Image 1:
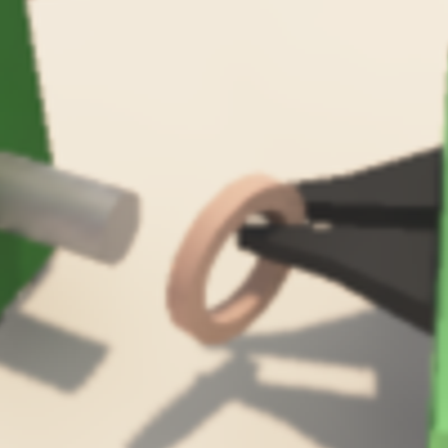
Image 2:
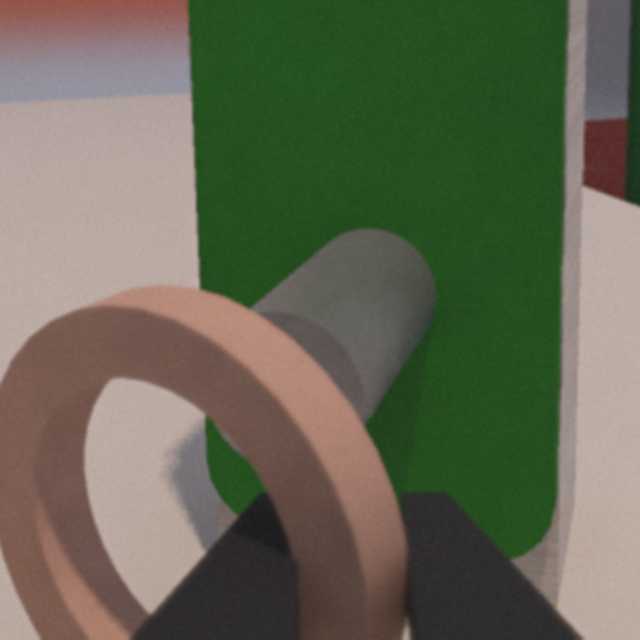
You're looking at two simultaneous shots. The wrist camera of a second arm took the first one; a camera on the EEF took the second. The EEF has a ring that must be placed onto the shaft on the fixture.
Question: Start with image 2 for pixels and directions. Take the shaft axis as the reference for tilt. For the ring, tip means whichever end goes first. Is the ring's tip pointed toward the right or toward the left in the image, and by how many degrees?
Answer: Toward the right, 15.2°
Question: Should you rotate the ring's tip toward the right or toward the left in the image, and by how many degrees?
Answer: Toward the left, 15.2°
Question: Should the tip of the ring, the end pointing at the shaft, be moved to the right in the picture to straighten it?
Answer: No
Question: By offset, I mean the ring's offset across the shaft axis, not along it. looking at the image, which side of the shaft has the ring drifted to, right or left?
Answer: right
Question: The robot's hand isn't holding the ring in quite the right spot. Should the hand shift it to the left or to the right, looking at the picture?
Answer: It should shift it to the left.
